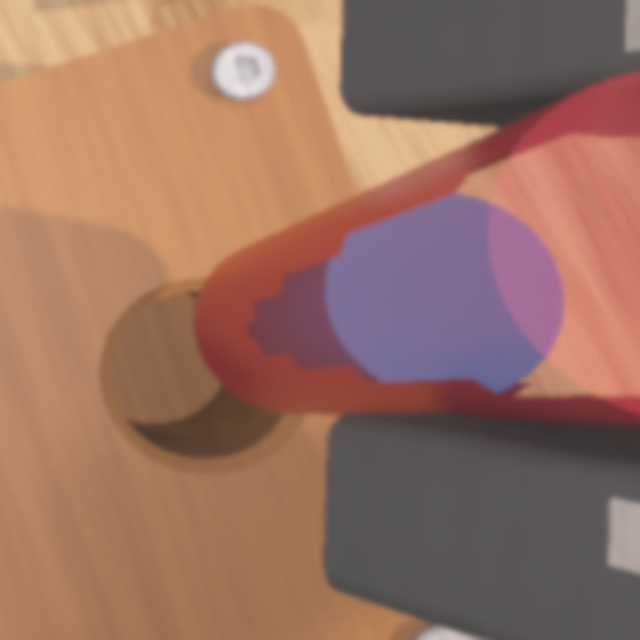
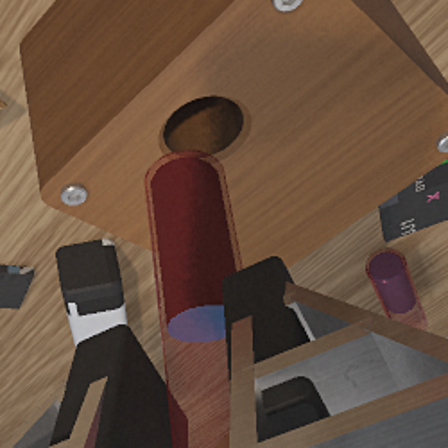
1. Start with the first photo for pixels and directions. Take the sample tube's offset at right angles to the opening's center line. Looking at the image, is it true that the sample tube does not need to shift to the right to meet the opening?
Yes

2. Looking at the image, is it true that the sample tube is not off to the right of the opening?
No

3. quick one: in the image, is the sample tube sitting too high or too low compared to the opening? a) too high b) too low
a

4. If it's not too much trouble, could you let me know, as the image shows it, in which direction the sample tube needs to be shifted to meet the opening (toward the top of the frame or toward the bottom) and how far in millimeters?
Toward the bottom of the frame, 5.0 mm

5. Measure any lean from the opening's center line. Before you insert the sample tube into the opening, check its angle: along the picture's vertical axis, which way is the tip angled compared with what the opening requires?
Down

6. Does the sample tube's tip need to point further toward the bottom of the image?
No

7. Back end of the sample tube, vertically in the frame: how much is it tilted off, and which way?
7°, up
